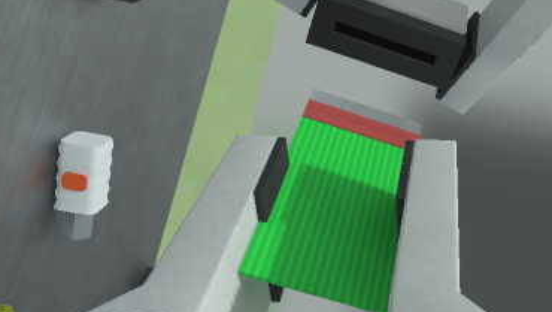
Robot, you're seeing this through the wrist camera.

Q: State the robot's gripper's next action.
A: It's lined up and straight, so slide it straight in.
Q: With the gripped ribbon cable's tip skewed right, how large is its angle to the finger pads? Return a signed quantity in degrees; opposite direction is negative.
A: 0
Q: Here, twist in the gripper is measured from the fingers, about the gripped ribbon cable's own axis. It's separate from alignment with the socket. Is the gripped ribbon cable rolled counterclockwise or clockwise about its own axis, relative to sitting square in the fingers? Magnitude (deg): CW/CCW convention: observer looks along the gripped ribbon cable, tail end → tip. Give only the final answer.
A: Clockwise, 20 degrees
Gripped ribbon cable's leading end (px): [367, 108]
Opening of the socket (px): [385, 44]
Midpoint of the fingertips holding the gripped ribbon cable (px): [350, 192]
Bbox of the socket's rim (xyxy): [333, 22, 435, 65]
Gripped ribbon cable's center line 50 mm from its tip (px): [316, 291]
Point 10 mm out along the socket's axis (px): [379, 65]
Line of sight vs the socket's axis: 28 degrees
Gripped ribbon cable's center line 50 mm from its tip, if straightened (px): [317, 292]
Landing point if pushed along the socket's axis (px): [385, 45]
